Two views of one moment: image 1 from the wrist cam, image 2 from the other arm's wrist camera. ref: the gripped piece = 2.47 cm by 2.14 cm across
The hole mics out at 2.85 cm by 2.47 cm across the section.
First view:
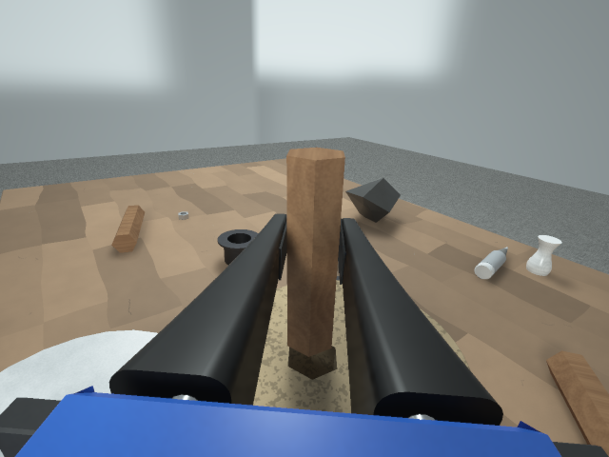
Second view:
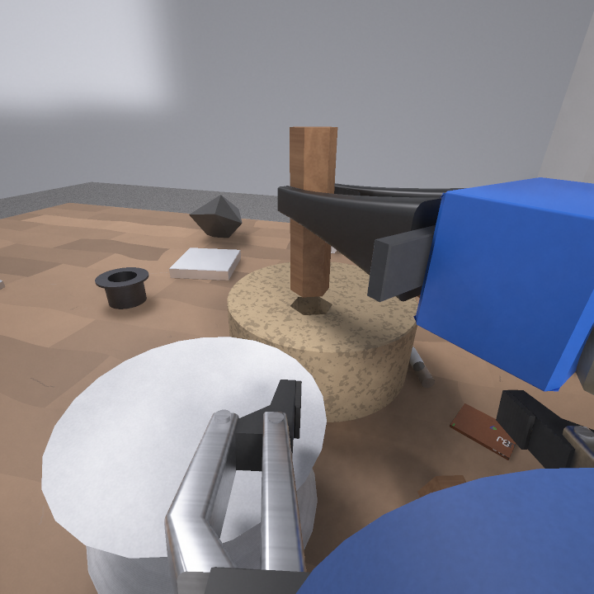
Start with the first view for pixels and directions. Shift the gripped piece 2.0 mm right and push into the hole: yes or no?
Yes. It's already straight, so go ahead.
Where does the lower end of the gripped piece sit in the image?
(309, 337)
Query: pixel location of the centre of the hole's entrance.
(312, 356)
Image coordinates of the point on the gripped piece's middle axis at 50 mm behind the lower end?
(312, 249)
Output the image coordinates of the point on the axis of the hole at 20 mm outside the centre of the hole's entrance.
(314, 326)
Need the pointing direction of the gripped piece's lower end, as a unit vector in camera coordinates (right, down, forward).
[-0.02, 0.91, 0.41]
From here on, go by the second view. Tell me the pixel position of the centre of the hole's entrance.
(311, 305)
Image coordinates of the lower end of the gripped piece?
(309, 288)
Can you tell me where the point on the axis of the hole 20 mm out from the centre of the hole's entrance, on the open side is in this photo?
(312, 277)
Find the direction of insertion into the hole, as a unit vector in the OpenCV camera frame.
[-0.03, 0.89, 0.46]
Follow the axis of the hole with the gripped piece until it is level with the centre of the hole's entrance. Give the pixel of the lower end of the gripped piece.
(309, 306)
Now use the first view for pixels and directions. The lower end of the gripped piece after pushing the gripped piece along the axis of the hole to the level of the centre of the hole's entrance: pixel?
(308, 356)
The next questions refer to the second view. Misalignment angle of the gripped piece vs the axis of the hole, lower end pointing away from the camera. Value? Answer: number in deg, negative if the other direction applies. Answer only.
1
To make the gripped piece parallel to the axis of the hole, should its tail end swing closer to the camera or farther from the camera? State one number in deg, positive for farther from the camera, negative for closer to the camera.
1
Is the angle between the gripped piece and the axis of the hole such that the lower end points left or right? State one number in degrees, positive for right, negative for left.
1
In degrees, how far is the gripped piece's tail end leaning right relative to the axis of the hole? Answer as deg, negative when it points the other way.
-1
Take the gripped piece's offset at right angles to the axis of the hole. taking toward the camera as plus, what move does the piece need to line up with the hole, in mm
-1.3 mm
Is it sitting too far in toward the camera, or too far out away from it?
Too far in toward the camera
